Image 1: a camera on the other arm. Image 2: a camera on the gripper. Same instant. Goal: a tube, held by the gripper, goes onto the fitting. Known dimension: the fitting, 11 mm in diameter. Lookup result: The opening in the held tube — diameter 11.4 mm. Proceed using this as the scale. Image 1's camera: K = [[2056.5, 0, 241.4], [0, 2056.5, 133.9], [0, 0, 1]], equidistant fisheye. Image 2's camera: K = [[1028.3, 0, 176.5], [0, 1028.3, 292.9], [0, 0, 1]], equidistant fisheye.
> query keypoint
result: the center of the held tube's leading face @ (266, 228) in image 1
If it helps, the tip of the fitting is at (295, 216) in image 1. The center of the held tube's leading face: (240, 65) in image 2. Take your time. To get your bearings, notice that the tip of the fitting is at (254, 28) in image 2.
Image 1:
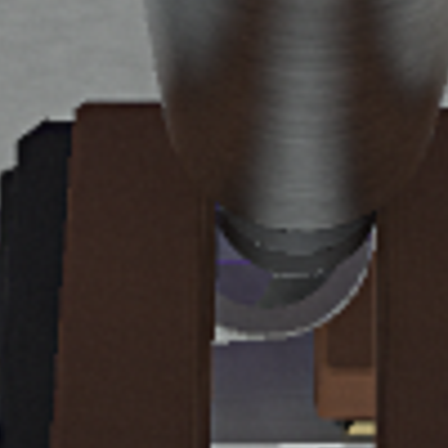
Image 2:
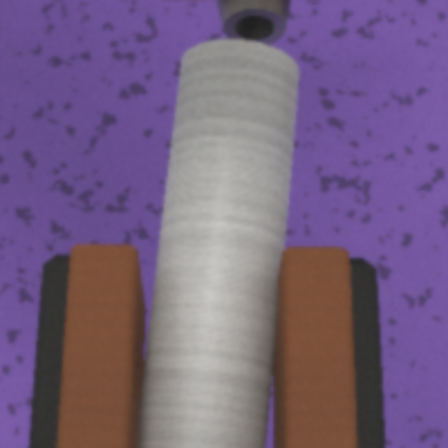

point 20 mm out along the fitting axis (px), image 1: (292, 276)
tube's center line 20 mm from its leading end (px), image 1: (243, 243)
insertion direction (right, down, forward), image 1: [-0.01, -0.27, -0.96]
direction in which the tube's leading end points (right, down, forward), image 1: [0.08, -0.10, -0.99]
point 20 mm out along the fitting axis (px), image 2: (256, 153)
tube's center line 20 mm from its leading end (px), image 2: (225, 207)
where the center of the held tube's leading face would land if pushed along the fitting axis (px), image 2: (240, 30)
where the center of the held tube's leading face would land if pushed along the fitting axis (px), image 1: (266, 208)
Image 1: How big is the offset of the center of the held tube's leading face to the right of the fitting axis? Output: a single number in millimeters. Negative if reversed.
-2
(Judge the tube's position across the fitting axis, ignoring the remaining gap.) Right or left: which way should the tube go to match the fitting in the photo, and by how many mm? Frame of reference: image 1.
Right, 2 mm
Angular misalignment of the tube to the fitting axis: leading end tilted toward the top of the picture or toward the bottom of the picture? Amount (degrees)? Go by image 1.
9.5 deg down
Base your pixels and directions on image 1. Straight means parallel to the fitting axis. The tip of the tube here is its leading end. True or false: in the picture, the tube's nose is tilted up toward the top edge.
False
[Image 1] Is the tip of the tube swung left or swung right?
It's swung right.
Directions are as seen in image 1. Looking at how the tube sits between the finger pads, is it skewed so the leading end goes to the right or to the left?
right
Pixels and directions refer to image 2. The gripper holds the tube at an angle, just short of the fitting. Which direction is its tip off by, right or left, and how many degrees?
Right, 5.7 degrees
